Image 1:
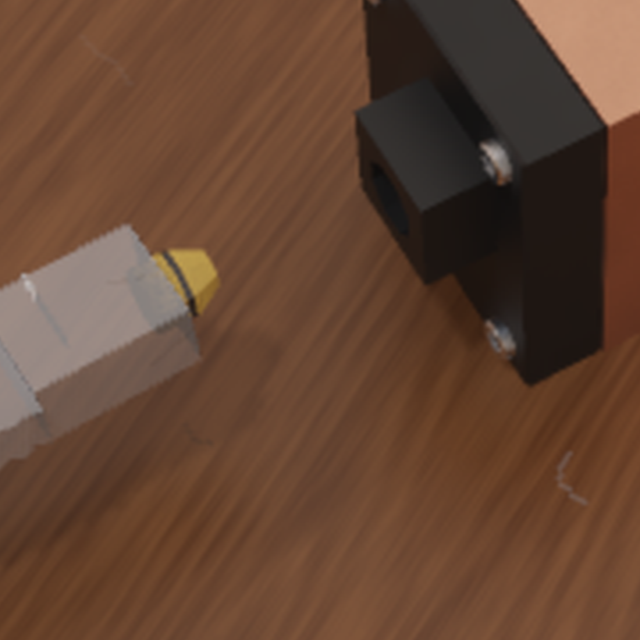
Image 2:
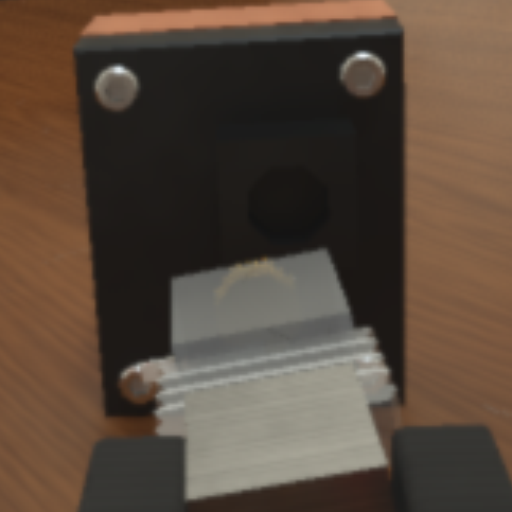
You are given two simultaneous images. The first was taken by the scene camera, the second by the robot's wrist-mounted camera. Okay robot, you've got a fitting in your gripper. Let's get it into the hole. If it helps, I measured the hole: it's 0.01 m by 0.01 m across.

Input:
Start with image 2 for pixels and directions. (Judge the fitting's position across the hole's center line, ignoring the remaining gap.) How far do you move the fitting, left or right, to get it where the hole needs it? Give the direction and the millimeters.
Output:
4 mm right
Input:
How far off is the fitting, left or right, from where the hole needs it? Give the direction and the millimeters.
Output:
4 mm left
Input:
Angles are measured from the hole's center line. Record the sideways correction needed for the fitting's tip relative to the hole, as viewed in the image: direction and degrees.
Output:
Right, 3°
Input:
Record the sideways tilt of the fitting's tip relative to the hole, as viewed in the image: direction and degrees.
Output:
Left, 3°
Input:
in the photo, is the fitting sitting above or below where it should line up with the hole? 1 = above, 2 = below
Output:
2
